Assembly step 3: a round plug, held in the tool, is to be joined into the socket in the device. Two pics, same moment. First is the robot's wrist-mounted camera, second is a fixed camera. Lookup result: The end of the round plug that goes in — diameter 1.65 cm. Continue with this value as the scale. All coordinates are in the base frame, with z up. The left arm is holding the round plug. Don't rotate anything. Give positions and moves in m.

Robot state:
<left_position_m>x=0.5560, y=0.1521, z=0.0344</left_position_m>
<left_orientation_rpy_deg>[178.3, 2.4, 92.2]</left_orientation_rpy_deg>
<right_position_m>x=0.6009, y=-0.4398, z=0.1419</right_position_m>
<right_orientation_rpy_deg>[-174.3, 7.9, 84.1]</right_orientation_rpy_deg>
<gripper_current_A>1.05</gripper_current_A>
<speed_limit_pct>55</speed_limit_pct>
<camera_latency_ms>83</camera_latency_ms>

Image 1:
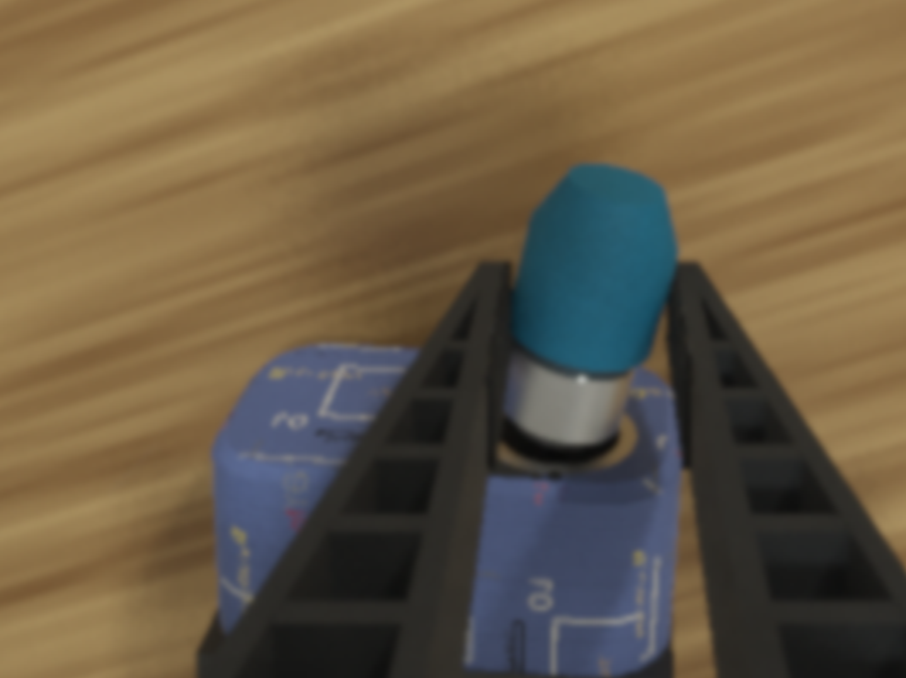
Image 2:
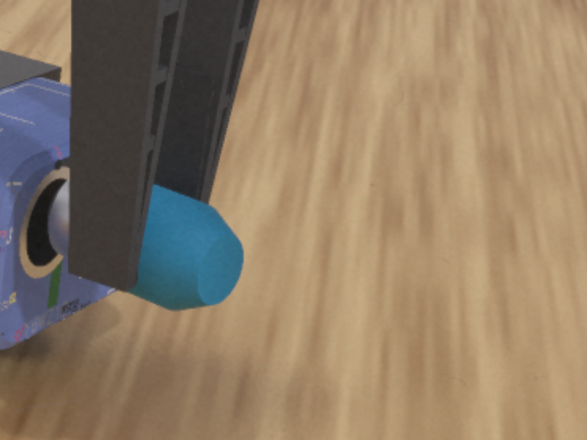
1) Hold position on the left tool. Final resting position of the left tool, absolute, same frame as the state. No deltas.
x=0.5560, y=0.1521, z=0.0344

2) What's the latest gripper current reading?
1.05 A
